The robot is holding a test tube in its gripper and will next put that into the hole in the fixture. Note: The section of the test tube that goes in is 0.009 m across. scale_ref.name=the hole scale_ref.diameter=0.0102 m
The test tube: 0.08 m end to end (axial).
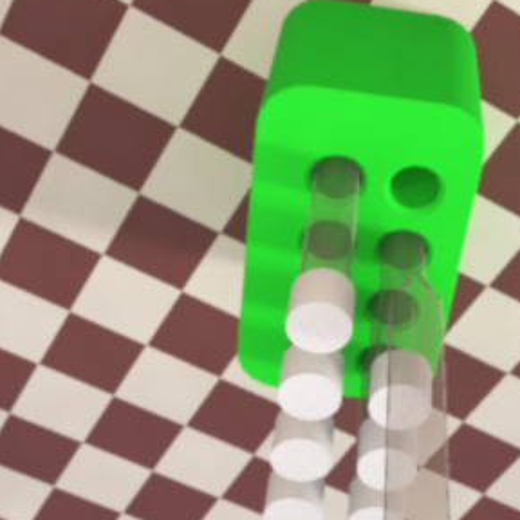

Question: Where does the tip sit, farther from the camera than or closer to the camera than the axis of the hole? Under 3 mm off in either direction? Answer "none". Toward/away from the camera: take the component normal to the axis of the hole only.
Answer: none

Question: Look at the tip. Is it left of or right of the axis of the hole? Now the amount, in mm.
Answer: Right, 0.3 mm

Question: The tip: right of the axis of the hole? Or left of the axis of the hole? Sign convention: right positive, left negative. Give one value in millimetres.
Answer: 0.3
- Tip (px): (415, 277)
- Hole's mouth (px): (414, 190)
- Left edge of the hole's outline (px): (389, 190)
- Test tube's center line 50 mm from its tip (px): (416, 501)
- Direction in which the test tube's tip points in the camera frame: [0.00, -0.55, 0.84]
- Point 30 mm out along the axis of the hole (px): (414, 284)
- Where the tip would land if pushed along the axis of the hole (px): (416, 190)
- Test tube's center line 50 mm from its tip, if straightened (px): (415, 501)
